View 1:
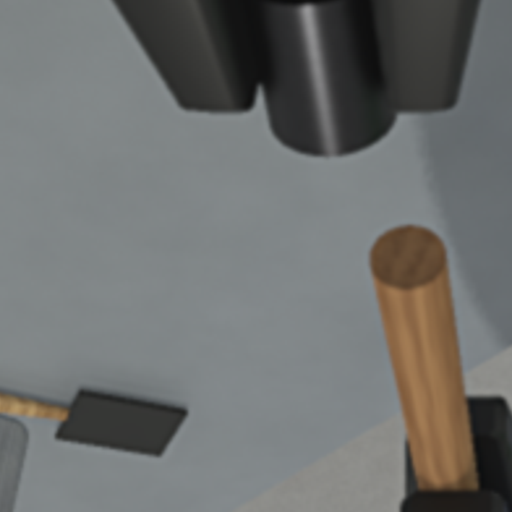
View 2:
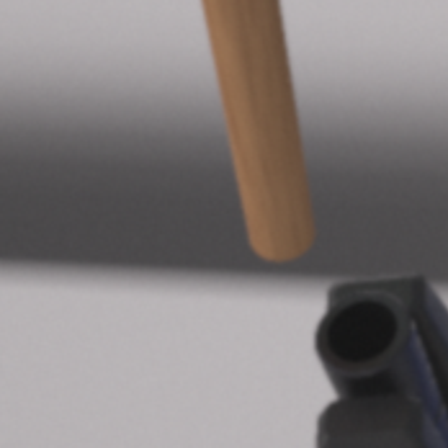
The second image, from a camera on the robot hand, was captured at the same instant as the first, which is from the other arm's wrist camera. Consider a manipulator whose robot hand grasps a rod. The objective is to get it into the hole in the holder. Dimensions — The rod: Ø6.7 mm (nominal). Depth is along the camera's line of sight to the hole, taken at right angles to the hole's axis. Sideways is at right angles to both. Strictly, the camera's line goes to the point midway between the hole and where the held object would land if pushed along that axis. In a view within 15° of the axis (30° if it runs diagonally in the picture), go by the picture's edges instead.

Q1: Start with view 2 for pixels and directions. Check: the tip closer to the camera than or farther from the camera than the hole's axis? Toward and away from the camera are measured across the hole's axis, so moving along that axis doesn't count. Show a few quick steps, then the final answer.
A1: View 2: tip at [282, 234], hole at [361, 330]
View 1: tip at [407, 256], hole at [334, 116]
Let g be the gap along the axis, d the offset away from view 2's camera, and s the offset to the right in view 2
s ≈ -3.5 mm
In view 2 it looks 12.5 mm out along the axis: 0.59 g + 0.8 d + 0.02 s = 12.5
In view 1 it looks 4.2 mm across the axis (right is positive): 0.81 d + 0.58 s = 4.2
Solving: g = 10.9 mm, d = 7.7 mm
Final answer: Farther

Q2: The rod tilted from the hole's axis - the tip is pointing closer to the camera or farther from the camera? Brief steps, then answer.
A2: If it were straight, the rod would be seen about 41° from end-on
It's seen about 38° from end-on
Its tail end leans 41 - 38 = 3° closer to the camera, so its tip points farther from the camera
Final answer: Farther
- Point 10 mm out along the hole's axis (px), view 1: [348, 201]
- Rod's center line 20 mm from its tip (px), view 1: [427, 368]
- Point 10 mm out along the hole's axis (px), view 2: [338, 276]
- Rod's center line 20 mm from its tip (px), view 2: [259, 105]
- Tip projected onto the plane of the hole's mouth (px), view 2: [309, 292]
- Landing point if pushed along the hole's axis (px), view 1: [396, 167]

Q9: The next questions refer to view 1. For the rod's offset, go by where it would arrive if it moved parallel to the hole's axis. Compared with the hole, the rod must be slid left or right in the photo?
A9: Left

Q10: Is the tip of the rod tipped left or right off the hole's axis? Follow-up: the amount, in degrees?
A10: 2 deg left
